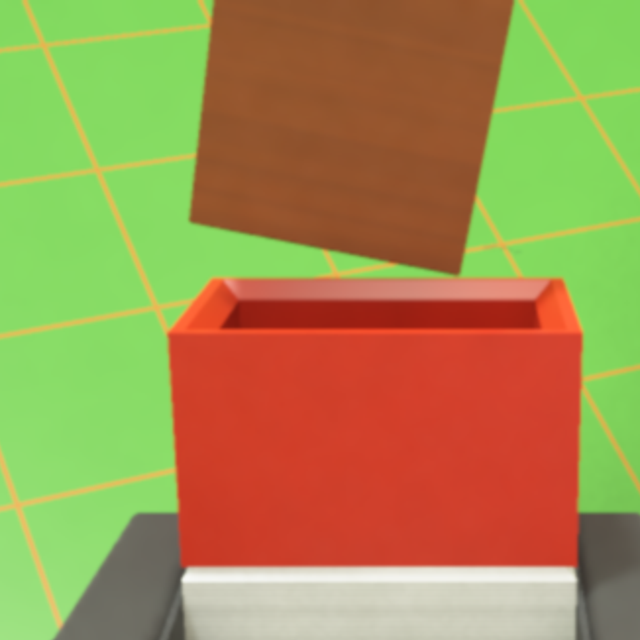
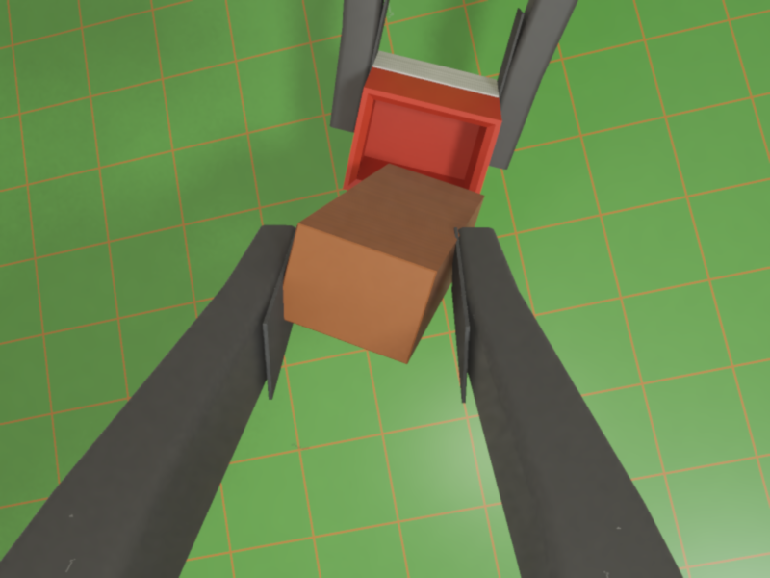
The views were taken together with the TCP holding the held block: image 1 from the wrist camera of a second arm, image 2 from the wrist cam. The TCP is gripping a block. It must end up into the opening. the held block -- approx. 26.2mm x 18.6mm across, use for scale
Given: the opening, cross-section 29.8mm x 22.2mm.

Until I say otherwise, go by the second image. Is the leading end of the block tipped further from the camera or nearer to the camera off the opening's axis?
further
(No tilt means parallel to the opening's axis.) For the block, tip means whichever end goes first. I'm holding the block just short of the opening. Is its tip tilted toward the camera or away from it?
Away from the camera.
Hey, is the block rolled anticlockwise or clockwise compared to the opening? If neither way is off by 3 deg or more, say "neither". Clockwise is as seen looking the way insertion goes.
neither
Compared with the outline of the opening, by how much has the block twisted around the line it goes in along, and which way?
Clockwise, 2°.
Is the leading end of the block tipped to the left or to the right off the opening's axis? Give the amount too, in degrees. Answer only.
right, 9 deg
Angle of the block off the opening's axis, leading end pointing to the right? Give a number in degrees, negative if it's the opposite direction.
9
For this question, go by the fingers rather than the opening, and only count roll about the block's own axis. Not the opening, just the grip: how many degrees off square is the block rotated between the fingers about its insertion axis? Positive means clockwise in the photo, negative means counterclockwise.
16°
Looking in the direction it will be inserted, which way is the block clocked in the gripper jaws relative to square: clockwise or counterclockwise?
Clockwise
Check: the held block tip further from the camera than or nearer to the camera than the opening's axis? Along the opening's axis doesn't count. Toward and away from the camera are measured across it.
further
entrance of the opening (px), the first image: [381, 303]
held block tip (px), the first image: [335, 222]
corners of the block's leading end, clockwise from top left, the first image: [221, 171], [467, 220], [459, 277], [188, 223]
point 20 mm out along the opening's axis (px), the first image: [378, 80]
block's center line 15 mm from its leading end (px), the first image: [358, 71]
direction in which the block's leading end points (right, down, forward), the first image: [-0.19, 0.85, 0.48]
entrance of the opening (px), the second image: [419, 156]
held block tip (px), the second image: [426, 212]
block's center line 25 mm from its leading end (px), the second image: [406, 234]
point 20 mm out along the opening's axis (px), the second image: [415, 184]
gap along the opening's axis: 6 mm
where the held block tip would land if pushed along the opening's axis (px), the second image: [427, 204]
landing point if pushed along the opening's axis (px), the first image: [336, 280]
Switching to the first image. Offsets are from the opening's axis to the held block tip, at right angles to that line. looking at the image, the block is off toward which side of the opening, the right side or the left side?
the left side
